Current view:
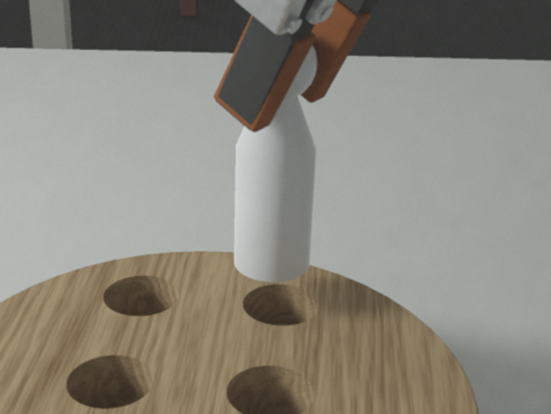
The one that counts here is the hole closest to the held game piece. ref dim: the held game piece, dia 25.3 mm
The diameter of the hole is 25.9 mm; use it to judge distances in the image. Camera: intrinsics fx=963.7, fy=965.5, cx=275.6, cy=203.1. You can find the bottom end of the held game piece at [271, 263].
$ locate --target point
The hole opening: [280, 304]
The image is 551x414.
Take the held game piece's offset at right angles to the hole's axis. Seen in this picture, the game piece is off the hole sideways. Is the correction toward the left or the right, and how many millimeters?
Toward the right, 3 mm
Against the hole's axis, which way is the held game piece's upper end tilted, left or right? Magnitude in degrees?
0°
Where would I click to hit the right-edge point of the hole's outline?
[318, 305]
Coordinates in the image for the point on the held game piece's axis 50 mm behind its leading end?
[277, 124]
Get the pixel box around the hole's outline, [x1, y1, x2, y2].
[242, 284, 318, 325]
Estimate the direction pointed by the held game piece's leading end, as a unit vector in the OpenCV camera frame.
[-0.03, 0.89, 0.46]
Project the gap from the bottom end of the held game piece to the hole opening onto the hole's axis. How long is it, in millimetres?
15 mm
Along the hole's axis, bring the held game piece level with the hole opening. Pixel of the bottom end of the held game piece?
[270, 301]
